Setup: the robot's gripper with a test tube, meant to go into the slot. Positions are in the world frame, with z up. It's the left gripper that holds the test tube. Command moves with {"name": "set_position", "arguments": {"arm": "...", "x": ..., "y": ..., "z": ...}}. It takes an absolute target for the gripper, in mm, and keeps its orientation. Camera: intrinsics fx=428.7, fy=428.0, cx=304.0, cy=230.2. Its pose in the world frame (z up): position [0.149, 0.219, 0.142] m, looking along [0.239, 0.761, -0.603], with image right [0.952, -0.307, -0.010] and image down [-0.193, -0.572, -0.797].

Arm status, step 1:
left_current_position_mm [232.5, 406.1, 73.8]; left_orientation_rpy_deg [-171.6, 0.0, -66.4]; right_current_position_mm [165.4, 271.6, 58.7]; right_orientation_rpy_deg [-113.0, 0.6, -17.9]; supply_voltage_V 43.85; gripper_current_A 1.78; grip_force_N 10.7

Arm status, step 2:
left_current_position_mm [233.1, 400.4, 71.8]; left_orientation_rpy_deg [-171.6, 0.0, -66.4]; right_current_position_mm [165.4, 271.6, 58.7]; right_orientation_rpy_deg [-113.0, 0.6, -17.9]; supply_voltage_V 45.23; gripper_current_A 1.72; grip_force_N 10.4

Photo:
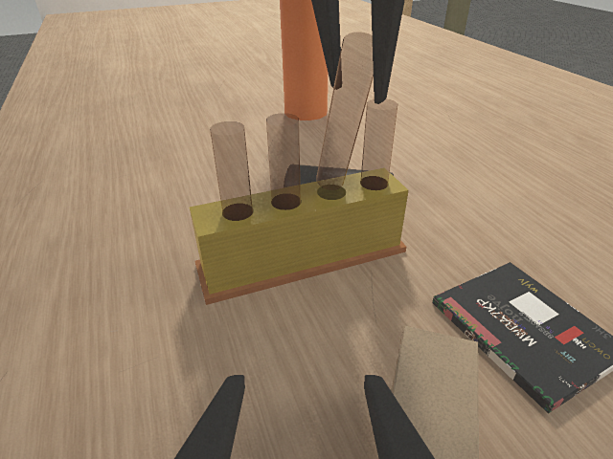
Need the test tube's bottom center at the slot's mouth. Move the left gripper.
{"name": "set_position", "arguments": {"arm": "left", "x": 232.2, "y": 395.0, "z": 66.9}}
